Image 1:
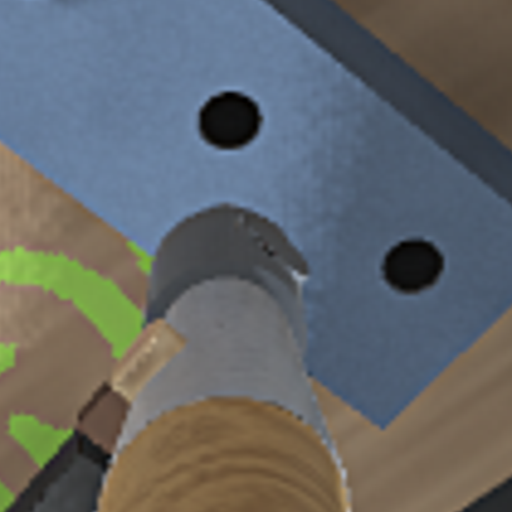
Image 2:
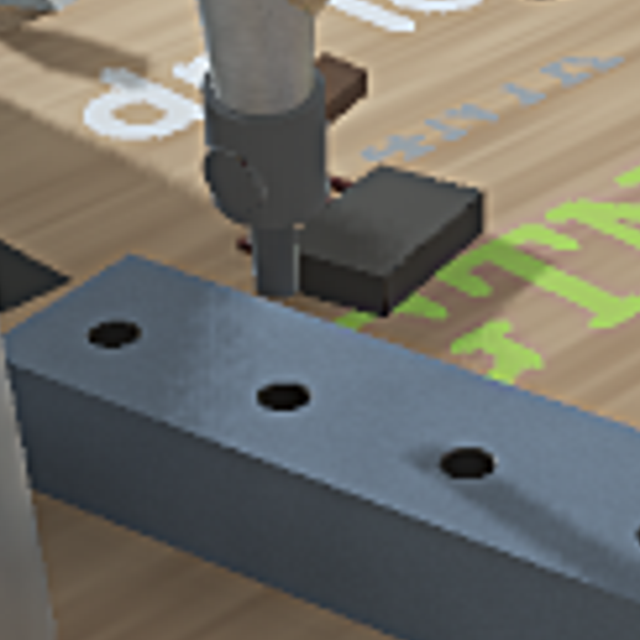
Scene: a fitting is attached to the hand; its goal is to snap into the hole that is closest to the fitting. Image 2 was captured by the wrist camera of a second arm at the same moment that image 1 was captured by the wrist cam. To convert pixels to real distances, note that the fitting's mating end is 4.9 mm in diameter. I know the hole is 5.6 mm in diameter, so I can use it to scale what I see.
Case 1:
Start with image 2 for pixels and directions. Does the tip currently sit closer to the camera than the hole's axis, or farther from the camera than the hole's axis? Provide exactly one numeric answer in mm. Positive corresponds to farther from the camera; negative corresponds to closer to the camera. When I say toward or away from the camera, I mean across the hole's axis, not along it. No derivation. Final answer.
+5.7
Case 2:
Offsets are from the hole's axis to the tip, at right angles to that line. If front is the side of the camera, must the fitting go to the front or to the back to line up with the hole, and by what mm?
To the front, 5.7 mm.
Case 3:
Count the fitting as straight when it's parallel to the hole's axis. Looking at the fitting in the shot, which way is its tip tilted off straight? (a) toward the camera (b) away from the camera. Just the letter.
b
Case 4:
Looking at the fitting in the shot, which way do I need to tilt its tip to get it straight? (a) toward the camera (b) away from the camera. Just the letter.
a
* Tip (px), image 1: (224, 229)
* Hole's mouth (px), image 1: (229, 120)
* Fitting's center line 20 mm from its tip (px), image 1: (224, 314)
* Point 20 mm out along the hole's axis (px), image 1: (230, 227)
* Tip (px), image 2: (277, 286)
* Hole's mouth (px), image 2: (284, 396)
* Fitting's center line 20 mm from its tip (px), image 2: (265, 128)
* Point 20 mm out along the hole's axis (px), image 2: (270, 228)
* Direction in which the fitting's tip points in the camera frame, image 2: [-0.03, 0.58, 0.81]
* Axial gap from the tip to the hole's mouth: 10.2 mm
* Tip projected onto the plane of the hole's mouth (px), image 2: (283, 368)
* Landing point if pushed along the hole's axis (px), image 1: (224, 175)
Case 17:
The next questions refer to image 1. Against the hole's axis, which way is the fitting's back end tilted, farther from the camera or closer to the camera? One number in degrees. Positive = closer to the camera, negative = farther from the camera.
+10
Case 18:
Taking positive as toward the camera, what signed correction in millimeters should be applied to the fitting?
+5.6 mm
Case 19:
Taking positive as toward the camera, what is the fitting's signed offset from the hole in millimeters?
-5.6 mm
